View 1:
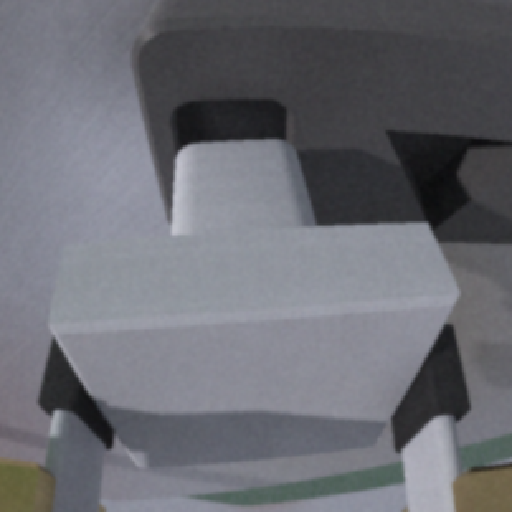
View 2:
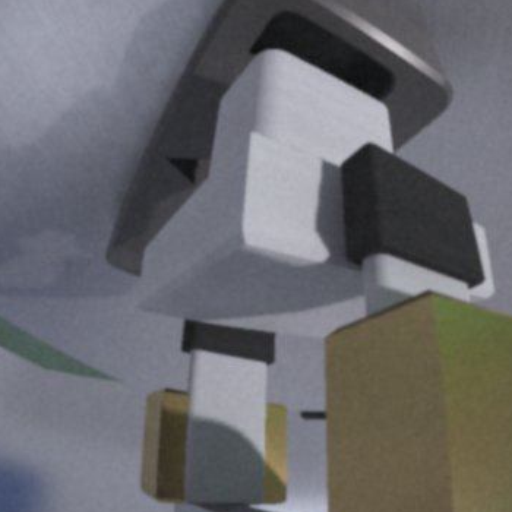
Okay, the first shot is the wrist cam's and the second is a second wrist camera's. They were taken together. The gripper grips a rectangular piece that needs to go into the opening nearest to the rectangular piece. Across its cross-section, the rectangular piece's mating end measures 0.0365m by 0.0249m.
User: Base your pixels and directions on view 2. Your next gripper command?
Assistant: Tilt the rectangular piece's back end 2° left and 9° toward the camera, pivoting on its leading end. Twist it 2° counterclockwise, as seen from its back end. Move the rectangular piece 2.1 mm right. Then slide it straight in.

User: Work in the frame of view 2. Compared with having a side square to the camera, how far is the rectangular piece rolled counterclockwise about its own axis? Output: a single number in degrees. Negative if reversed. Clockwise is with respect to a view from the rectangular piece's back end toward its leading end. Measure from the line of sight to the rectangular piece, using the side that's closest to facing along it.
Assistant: -35
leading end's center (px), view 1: (237, 210)
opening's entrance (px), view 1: (234, 166)
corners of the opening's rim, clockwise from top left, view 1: (171, 105), (290, 102), (285, 217), (192, 218)
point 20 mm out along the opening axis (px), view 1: (230, 229)
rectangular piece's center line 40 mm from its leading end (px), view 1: (254, 366)
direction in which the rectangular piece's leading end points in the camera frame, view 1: [-0.13, -0.78, 0.62]
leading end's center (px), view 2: (305, 107)
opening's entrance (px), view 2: (315, 76)
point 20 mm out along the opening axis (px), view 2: (312, 129)
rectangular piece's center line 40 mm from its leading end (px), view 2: (303, 269)
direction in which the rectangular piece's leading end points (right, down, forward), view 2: [-0.01, -0.89, 0.45]
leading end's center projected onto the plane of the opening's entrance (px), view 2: (307, 76)
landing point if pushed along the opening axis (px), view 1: (240, 172)

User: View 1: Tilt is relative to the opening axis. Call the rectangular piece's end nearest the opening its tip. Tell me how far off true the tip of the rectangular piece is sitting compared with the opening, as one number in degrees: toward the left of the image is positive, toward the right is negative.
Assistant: 6°

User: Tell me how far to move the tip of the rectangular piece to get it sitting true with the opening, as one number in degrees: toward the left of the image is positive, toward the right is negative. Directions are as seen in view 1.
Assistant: -6°

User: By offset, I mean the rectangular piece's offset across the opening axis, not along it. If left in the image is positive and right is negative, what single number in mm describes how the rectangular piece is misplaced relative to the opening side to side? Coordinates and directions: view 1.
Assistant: -1.3 mm

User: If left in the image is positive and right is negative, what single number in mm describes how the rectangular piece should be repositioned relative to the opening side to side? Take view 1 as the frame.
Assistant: +1.3 mm
